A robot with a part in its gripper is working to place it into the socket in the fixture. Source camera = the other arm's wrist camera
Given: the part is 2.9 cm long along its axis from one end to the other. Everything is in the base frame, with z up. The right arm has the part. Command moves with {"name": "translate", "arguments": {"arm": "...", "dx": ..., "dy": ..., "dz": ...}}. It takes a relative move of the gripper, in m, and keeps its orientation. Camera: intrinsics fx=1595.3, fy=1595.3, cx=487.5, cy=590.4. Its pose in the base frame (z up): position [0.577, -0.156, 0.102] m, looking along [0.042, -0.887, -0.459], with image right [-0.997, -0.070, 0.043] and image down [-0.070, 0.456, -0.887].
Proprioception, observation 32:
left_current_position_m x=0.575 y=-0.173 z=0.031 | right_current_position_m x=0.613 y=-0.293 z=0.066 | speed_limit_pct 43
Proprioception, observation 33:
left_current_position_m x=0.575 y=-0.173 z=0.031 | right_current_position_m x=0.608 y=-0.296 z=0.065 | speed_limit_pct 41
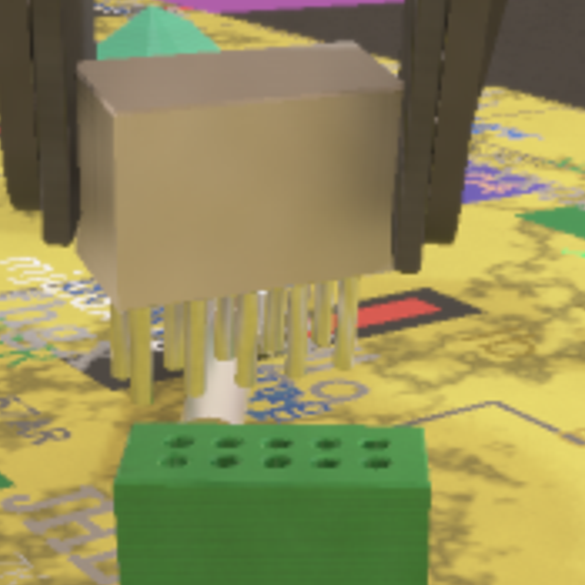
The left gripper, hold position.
{"name": "translate", "arguments": {"arm": "left", "dx": 0.000, "dy": 0.000, "dz": 0.000}}

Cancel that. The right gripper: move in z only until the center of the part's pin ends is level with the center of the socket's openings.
{"name": "translate", "arguments": {"arm": "right", "dx": 0.000, "dy": 0.000, "dz": -0.012}}

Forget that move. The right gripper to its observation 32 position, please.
{"name": "translate", "arguments": {"arm": "right", "dx": 0.005, "dy": 0.003, "dz": 0.001}}
